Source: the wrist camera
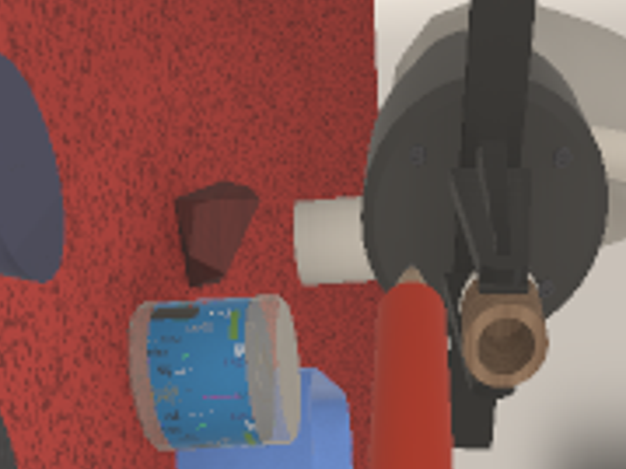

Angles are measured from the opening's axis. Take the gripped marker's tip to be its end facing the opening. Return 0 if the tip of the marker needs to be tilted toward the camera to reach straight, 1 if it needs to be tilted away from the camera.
1
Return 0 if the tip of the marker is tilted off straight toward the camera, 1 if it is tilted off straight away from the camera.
0
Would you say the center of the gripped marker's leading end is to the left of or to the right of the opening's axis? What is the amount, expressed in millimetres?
18 mm left
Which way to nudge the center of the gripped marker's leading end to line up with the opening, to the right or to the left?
right
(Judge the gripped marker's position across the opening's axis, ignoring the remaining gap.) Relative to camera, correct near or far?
Far
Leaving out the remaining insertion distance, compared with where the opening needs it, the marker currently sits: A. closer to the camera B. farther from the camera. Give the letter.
A
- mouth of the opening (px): (505, 347)
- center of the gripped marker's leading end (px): (411, 266)
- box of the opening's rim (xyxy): [476, 317, 535, 375]
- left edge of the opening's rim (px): (476, 350)
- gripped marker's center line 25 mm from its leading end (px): (411, 324)
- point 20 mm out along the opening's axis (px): (511, 387)
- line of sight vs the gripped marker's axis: 22°
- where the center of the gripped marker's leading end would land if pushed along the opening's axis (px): (411, 240)
